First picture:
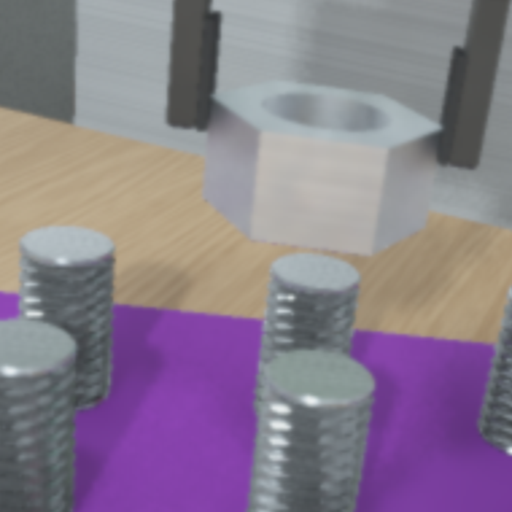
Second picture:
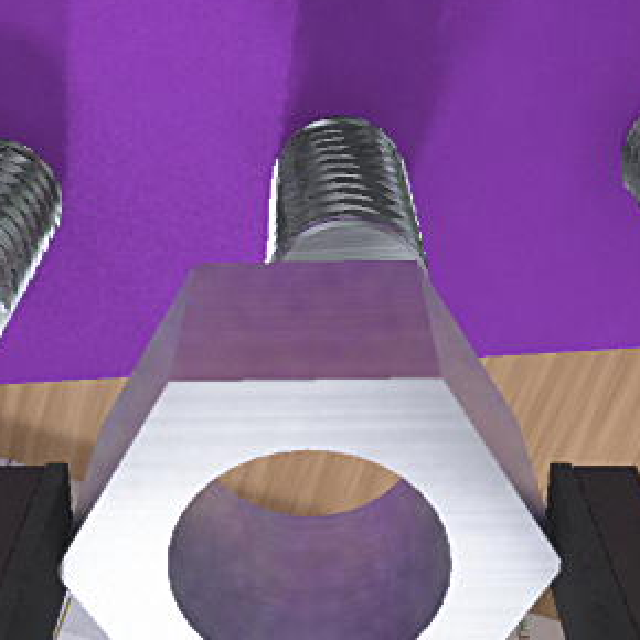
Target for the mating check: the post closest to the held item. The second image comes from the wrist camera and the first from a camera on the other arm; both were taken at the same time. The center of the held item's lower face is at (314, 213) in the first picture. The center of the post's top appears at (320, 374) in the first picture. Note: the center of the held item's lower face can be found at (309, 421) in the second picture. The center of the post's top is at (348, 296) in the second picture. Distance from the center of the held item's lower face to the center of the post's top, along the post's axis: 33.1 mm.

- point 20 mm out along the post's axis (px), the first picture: (332, 286)
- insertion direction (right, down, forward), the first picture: [-0.14, 0.88, 0.46]
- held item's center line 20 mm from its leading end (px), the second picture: (309, 565)
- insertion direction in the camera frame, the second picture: [0.00, -0.31, 0.95]
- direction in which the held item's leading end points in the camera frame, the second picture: [0.00, -0.31, 0.95]
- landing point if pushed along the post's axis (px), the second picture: (308, 269)
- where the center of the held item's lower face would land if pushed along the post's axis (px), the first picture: (295, 361)
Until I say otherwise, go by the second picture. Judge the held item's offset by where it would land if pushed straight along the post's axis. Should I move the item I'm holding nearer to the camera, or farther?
I should move it farther.
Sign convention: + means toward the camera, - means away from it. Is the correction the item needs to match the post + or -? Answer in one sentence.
The correction is -.
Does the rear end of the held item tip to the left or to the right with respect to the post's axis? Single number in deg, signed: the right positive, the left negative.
0
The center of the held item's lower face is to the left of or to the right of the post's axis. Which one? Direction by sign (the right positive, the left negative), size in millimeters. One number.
-5.4
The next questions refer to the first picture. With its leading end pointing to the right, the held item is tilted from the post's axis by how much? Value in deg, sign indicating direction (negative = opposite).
0
